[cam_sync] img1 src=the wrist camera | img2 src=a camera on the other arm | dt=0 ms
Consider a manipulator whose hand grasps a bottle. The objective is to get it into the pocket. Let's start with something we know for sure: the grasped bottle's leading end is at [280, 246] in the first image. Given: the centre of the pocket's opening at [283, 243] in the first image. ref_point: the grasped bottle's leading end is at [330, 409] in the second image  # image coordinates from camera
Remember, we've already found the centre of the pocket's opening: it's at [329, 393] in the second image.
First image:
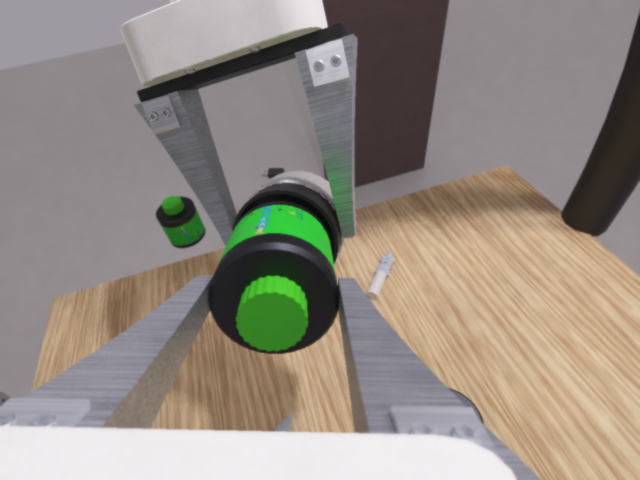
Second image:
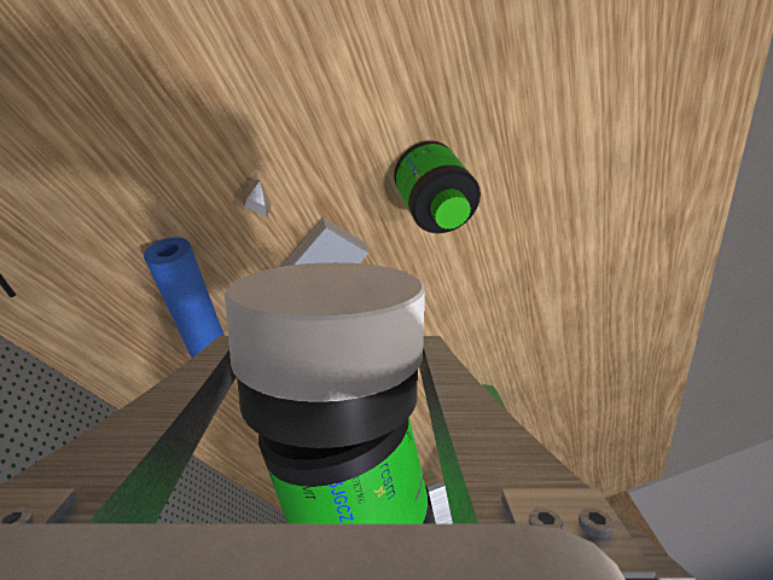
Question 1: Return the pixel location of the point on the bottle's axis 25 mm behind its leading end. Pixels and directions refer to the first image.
[278, 268]
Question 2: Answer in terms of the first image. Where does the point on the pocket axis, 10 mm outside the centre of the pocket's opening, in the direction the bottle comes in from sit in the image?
[279, 250]
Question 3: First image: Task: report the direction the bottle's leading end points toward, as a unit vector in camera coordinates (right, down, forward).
[-0.02, -0.38, 0.93]
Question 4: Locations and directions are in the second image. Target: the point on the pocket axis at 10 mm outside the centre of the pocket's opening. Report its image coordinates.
[330, 418]
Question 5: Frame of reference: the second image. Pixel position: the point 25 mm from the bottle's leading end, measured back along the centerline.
[346, 465]
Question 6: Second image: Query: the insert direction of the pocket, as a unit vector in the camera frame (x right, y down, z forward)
[0.00, -0.97, -0.26]
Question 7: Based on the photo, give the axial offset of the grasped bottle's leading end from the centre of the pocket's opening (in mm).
6.3 mm
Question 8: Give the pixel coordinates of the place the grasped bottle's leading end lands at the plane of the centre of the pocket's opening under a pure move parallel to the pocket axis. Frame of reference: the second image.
[330, 393]
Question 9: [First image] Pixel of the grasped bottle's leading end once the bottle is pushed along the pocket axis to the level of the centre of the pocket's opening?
[283, 242]
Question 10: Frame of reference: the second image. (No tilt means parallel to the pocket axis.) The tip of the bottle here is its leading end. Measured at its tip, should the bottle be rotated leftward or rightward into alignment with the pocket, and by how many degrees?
Rightward, 12.8°
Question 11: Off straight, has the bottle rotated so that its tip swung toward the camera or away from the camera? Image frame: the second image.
Toward the camera
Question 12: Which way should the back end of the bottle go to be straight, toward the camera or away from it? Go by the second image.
Toward the camera, by 1.8°.
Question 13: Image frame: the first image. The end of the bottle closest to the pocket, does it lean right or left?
It leans left.
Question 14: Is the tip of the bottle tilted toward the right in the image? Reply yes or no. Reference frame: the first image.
no
